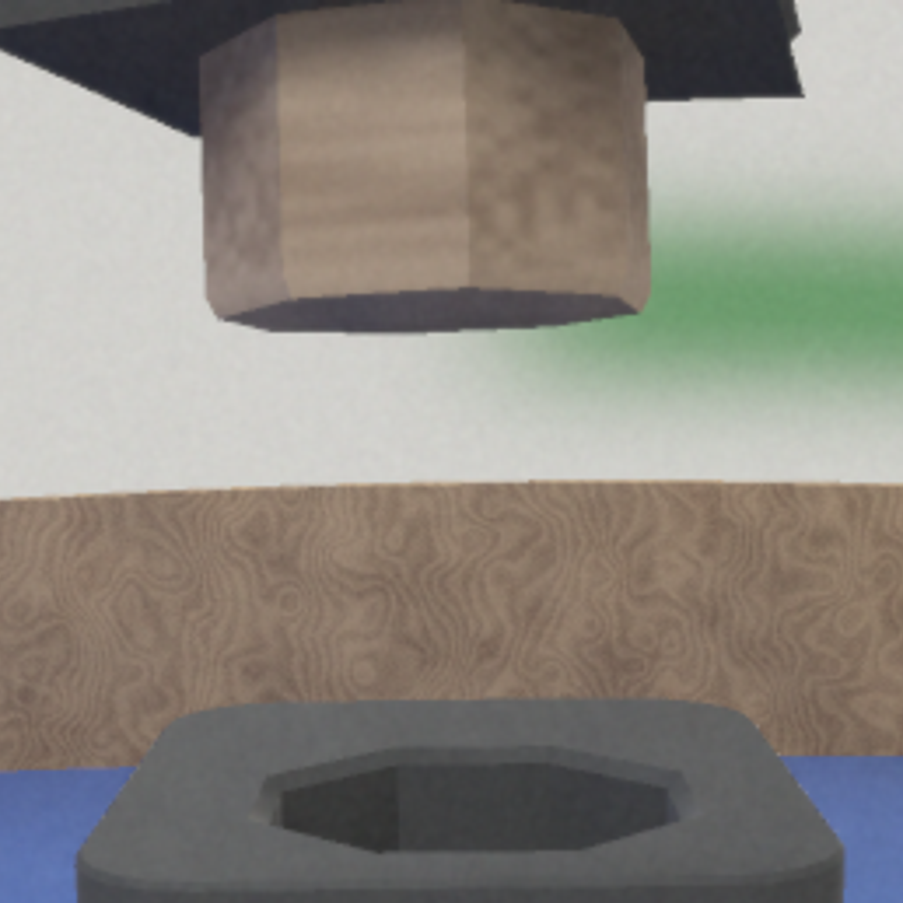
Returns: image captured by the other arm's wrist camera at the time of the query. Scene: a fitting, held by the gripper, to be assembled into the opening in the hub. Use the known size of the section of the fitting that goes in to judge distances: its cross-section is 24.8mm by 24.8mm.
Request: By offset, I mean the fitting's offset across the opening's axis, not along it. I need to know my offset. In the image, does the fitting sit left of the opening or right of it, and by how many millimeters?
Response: Left of it, 2.2 mm
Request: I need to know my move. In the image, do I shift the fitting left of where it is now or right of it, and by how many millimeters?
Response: Right of it, 2.2 mm
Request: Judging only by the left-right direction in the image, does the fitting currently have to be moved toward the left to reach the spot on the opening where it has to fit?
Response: No
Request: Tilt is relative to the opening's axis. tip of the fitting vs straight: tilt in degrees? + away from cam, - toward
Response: -6°
